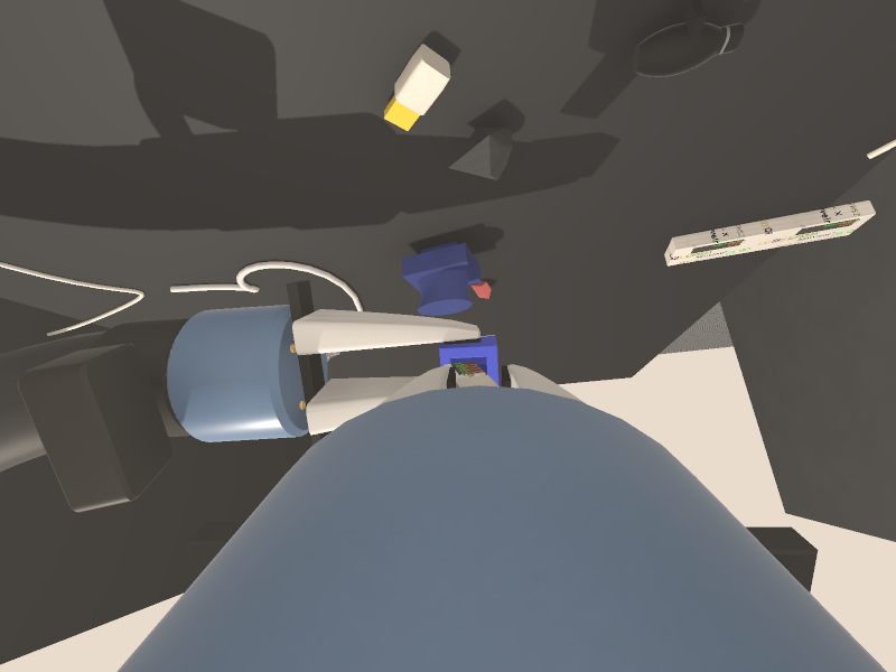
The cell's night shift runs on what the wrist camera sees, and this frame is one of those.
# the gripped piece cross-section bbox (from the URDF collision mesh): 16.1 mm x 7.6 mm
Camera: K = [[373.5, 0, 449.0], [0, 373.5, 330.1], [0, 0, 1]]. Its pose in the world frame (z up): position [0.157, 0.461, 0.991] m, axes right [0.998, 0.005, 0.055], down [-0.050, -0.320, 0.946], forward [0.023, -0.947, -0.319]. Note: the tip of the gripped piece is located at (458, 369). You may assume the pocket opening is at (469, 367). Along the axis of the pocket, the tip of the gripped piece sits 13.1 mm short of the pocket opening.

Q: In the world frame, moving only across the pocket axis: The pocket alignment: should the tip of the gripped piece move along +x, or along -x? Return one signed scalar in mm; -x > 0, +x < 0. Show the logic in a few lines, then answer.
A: Move right ≈ 5.6 mm, along [0.99, 0.02, 0.15]
Move farther from the camera ≈ 2.6 mm, along [-0.12, -0.52, 0.84]
x: 5.6 × 0.99 + 2.6 × -0.12 = 5.2 mm
Final answer: -5.2
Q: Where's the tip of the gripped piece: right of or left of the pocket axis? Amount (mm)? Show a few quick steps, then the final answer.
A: Tip at (458, 369), pocket at (469, 367)
Gap along the axis ≈ 13.1 mm
Pushed straight in, it lands at (459, 362)
Its miss has a component of 10.0 px left
Scale that way ≈ 1.8 px/mm
Offset = 10.0 / 1.8 = 5.6 mm
Final answer: 5.6 mm left
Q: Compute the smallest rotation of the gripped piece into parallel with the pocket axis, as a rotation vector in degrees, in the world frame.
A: [1, -8, 14]
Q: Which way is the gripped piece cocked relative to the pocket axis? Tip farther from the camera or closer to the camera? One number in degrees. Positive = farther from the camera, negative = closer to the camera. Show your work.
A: Tip at (458, 369)
20 mm back along its center line: (469, 382)
If it were straight, that would be at (456, 383)
The difference has a component of 1.8 px closer to the camera
At about 2.01 px/mm, that's 1.8 / 2.01 = 0.9 mm
Its rear end leans asin(0.9 / 20) = 3° that way, so its tip points farther from the camera
Final answer: 3
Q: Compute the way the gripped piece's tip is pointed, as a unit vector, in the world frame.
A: [-0.19, -0.85, -0.50]
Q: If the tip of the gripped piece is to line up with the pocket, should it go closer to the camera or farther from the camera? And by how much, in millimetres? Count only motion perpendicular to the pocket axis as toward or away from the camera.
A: 2.6 mm farther
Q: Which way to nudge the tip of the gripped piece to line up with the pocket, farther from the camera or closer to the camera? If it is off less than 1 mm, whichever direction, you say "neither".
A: farther
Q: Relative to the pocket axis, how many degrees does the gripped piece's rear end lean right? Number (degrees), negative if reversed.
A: 16
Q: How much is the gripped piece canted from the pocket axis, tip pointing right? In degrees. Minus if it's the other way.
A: -16
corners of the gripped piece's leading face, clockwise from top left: (443, 364), (473, 361), (473, 375), (444, 378)
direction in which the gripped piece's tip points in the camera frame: [-0.22, -0.19, 0.96]
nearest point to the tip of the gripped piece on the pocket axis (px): (469, 375)
